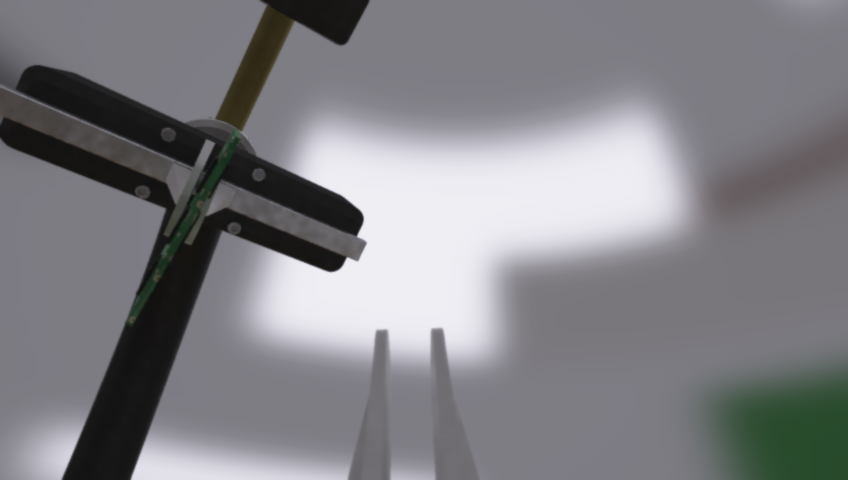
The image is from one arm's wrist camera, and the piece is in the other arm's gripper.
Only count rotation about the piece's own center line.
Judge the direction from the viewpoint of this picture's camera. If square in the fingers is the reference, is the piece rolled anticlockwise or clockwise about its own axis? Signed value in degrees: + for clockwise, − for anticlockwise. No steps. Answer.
5
